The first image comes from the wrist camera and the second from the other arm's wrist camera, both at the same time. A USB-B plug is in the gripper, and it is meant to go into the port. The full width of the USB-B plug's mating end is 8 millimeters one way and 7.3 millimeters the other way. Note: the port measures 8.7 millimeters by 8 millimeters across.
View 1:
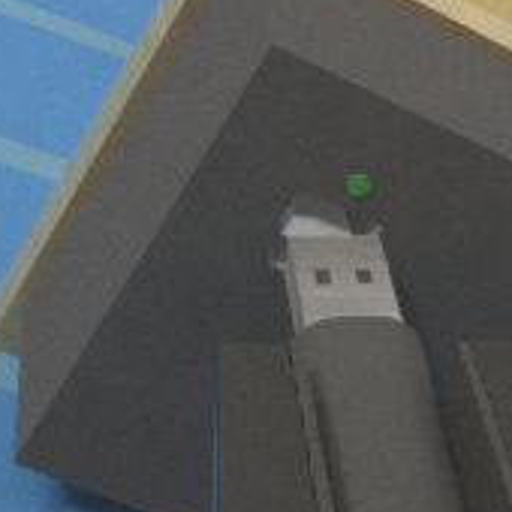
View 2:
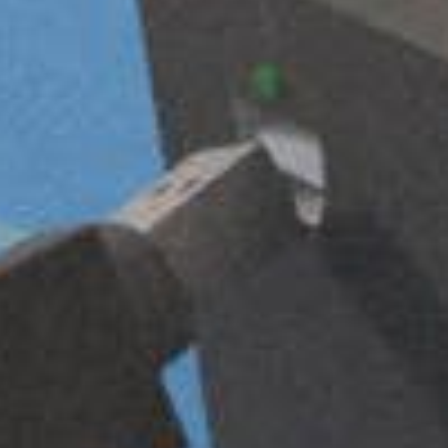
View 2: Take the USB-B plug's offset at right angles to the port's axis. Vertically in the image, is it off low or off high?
Low
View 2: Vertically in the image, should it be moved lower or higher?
Higher
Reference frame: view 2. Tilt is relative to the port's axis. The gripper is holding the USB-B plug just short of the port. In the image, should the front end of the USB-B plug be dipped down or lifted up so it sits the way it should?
down
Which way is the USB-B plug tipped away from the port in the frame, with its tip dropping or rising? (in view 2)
rising
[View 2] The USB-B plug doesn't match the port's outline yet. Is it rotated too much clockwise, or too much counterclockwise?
It's rotated too much counterclockwise.
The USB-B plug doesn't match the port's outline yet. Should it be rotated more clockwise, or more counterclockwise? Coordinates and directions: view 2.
It should be rotated more clockwise.
